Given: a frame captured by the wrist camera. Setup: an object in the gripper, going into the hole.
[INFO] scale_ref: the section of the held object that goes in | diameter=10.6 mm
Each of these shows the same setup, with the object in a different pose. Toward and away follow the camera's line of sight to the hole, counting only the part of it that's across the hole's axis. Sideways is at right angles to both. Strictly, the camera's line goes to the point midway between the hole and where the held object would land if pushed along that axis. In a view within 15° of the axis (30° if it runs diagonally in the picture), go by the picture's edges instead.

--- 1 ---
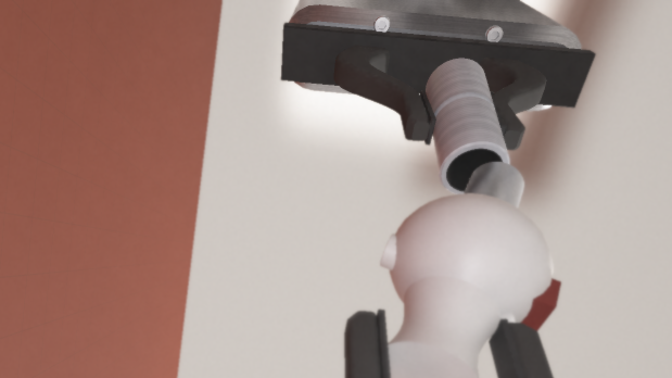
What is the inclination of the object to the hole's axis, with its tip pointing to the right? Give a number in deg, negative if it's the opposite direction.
19
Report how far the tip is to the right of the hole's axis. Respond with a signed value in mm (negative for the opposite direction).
3.6
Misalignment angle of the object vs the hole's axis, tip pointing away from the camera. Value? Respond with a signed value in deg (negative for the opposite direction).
12
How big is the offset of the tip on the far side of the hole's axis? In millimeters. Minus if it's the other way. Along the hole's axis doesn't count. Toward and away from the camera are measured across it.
2.0
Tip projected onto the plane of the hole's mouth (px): [494, 172]

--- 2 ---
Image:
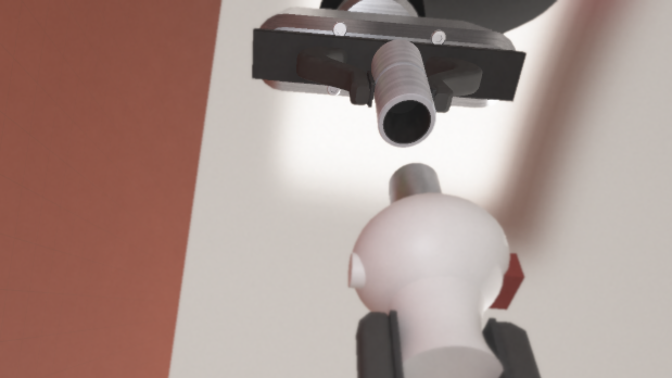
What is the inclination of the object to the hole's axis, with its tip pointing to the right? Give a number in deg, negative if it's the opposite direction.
0
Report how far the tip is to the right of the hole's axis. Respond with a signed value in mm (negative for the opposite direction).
-1.0
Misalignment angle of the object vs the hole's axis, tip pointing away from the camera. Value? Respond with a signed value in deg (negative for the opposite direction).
0
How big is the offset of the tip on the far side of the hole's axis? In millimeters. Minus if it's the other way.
1.4
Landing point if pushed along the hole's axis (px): [403, 128]

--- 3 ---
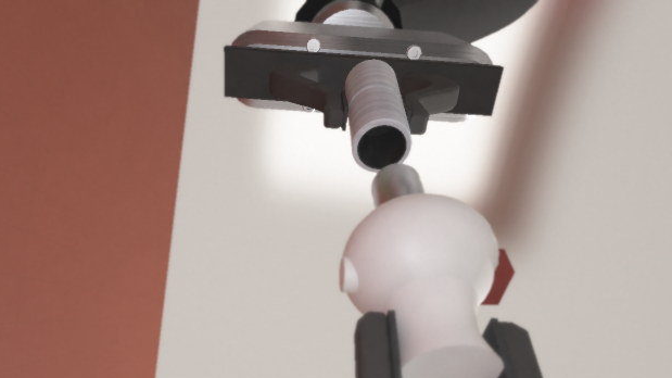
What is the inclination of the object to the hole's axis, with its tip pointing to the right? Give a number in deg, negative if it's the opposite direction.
-3
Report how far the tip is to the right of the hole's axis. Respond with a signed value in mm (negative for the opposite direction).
1.4
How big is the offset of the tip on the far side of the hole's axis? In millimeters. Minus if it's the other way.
0.8
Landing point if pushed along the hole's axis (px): [388, 149]

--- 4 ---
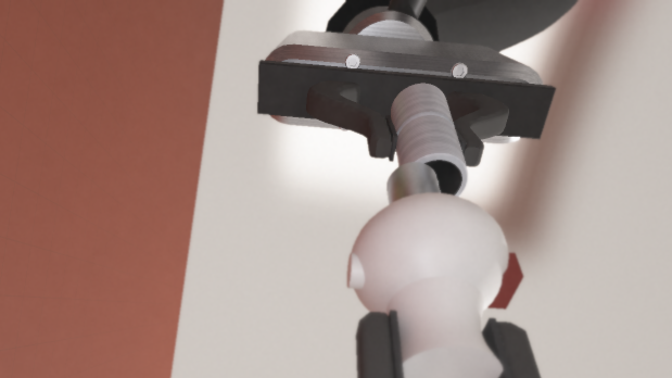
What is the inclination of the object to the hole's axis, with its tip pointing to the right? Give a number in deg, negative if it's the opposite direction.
0
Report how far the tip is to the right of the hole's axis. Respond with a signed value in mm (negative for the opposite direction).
-4.7
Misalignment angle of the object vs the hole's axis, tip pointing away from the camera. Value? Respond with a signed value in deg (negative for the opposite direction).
0
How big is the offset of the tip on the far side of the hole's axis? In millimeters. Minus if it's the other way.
-1.7
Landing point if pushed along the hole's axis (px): [411, 182]

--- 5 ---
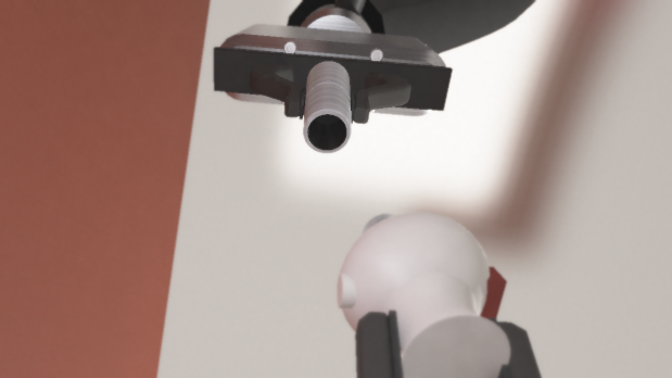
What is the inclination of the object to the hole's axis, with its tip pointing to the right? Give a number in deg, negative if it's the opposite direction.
-8
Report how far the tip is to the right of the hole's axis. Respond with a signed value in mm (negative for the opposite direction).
13.3
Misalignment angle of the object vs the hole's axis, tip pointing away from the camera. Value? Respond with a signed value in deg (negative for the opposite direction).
18
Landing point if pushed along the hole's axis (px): [374, 133]

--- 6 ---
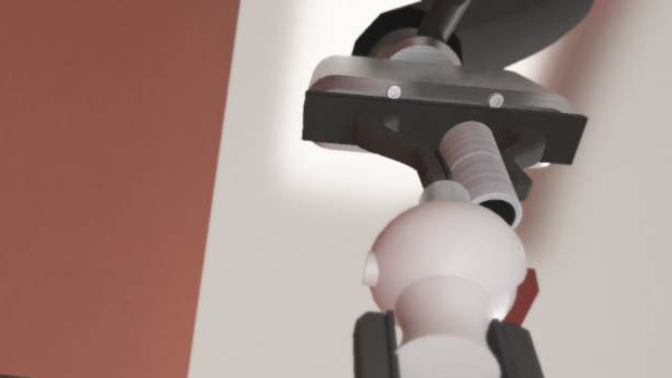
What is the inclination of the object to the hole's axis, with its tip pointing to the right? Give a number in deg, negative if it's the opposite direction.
6
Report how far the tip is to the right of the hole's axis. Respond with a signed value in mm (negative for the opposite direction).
-8.1
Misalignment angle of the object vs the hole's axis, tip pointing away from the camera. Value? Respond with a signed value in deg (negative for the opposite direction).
9
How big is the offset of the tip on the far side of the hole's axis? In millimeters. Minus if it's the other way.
-10.9
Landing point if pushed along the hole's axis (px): [442, 194]

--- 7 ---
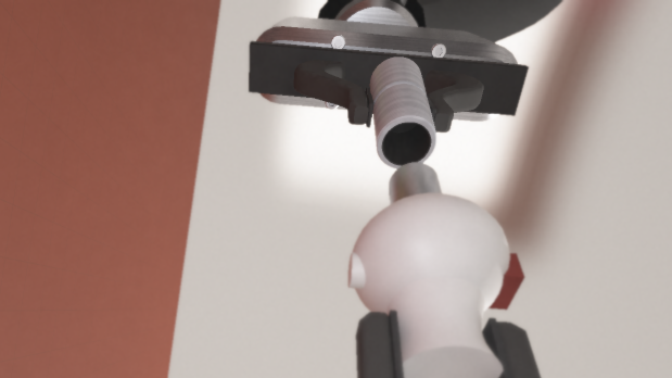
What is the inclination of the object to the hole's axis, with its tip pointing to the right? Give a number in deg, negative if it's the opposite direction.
0
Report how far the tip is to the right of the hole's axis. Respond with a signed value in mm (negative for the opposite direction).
0.0
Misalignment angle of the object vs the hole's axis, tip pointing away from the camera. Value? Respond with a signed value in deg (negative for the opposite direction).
0
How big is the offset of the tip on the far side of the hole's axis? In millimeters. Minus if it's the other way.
0.0
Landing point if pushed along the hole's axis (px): [406, 144]

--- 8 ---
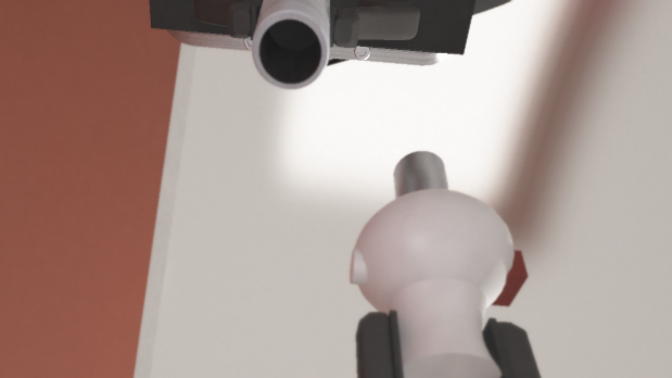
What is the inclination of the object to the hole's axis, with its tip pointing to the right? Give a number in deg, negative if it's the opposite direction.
1
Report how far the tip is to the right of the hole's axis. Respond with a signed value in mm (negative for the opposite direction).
22.9
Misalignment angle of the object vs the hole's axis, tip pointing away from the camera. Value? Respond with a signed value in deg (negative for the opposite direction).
-4
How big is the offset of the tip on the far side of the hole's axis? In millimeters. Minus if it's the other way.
26.1
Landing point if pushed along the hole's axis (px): [418, 166]
